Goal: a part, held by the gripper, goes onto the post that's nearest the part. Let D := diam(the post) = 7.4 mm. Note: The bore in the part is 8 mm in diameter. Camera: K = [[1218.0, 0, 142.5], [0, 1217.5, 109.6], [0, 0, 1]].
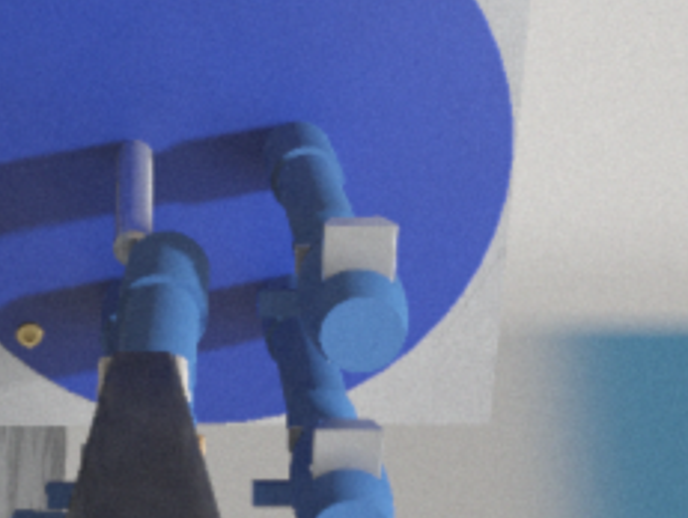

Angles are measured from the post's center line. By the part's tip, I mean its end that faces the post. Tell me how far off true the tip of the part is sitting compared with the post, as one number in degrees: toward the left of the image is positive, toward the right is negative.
-4.5°
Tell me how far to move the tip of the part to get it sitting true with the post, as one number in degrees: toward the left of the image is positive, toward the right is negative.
4.5°
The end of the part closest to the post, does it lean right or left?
It leans right.
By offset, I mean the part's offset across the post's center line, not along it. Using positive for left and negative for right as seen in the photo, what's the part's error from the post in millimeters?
-6.3 mm
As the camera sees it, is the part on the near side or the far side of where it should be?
the far side
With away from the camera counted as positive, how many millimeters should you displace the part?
-2.6 mm
